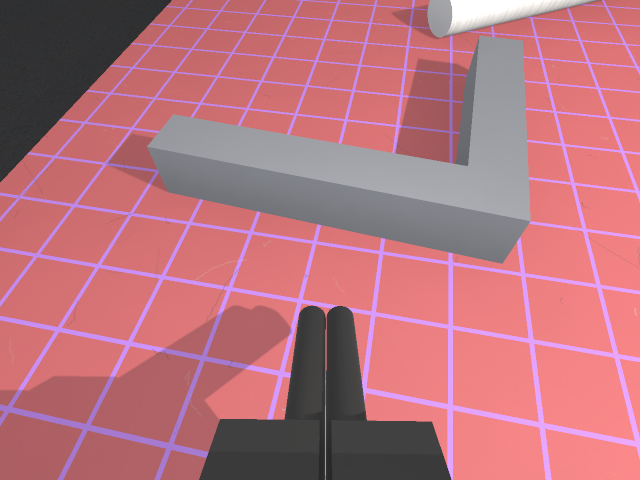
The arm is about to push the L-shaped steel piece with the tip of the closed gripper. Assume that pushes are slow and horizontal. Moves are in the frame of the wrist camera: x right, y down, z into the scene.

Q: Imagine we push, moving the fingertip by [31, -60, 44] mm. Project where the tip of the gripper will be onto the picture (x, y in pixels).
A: [397, 157]

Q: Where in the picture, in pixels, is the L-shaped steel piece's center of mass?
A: [401, 155]

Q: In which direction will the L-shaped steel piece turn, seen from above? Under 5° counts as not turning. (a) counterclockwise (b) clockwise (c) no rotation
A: c

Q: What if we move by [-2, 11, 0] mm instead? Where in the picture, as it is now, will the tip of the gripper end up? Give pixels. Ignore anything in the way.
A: [320, 355]

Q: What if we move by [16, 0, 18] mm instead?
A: [368, 309]
